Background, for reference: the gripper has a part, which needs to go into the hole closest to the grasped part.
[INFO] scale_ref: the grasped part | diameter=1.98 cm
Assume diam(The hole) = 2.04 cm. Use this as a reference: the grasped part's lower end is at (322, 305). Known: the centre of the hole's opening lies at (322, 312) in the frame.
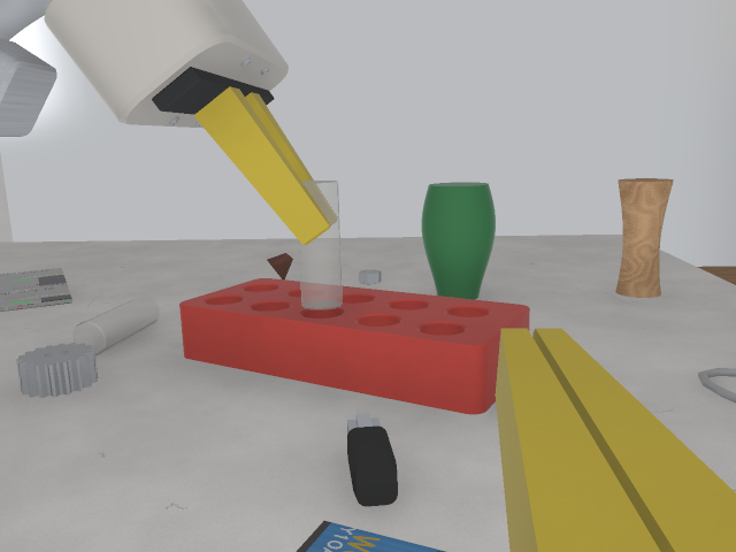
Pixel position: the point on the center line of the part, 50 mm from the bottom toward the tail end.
(317, 203)
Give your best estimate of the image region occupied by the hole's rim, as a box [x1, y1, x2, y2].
[301, 307, 342, 318]
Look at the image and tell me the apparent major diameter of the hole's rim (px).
42 px
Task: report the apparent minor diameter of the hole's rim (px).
11 px
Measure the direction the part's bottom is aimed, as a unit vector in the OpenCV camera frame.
[0.03, 0.98, 0.21]
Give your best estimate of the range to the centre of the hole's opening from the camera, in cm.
31.6 cm
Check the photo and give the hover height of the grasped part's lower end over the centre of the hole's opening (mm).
3.0 mm
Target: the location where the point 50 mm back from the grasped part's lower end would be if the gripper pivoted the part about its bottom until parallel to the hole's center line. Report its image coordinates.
(317, 203)
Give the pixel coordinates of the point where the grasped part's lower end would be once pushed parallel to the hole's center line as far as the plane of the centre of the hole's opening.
(322, 311)
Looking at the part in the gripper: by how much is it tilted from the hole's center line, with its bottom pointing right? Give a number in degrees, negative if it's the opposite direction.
0.0
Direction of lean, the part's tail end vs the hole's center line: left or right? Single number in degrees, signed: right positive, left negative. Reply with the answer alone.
0.0
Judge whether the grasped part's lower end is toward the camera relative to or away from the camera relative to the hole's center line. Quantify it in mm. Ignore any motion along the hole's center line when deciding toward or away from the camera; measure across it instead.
Away, 0.9 mm
